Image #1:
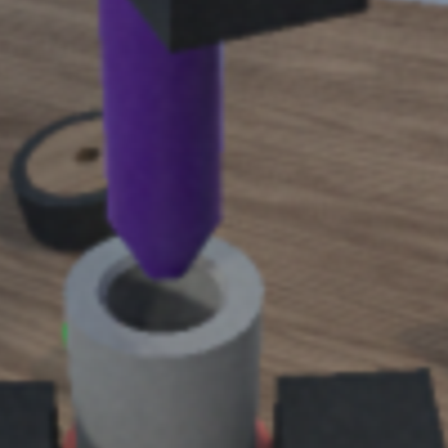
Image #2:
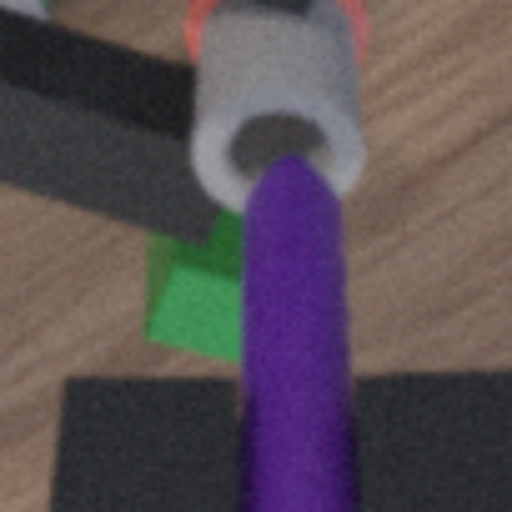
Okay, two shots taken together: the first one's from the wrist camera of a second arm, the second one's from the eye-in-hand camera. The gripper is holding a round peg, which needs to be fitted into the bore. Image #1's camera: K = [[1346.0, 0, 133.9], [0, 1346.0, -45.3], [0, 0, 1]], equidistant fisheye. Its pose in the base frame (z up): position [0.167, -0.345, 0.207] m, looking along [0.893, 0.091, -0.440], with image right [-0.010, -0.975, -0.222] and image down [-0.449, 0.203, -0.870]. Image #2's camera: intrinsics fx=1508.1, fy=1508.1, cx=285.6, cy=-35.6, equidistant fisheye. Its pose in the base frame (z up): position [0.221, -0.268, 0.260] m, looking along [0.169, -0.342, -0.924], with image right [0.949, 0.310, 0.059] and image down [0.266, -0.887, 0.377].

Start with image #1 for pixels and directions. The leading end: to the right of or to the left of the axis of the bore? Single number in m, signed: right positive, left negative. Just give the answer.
+0.0003
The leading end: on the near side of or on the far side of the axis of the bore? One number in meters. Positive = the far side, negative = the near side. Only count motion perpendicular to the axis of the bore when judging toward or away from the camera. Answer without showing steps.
+0.0014
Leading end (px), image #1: (166, 265)
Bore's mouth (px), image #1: (163, 289)
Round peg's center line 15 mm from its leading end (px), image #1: (163, 109)
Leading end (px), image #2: (291, 171)
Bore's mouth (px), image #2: (278, 156)
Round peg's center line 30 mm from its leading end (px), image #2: (296, 418)
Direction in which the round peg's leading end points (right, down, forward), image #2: [-0.01, -0.55, 0.84]
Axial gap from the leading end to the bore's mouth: 0.0013 m
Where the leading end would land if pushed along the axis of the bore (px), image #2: (291, 161)
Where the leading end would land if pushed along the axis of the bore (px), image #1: (166, 278)
